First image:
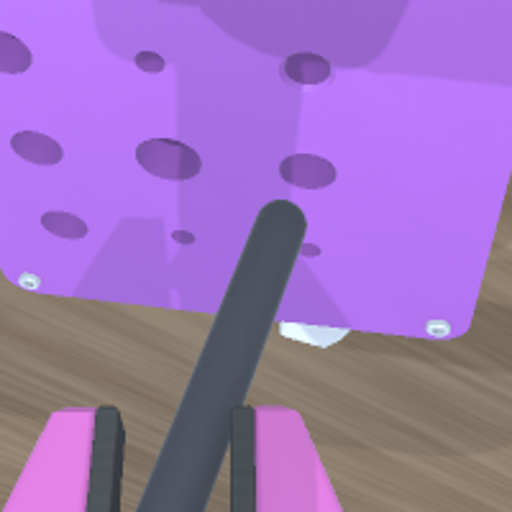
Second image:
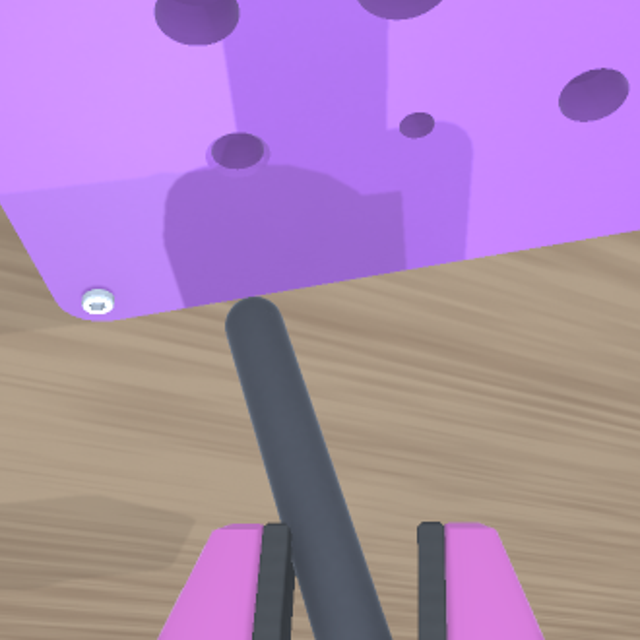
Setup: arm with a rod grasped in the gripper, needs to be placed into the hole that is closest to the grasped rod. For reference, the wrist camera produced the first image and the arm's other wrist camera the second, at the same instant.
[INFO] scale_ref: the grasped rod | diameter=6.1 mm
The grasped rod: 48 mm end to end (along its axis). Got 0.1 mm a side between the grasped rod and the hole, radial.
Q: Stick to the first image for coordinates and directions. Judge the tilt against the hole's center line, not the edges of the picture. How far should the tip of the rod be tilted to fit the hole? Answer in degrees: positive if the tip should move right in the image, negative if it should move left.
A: -11°

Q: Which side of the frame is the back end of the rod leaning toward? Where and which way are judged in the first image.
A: Left

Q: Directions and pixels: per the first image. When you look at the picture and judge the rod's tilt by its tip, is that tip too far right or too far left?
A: The tip is too far right.
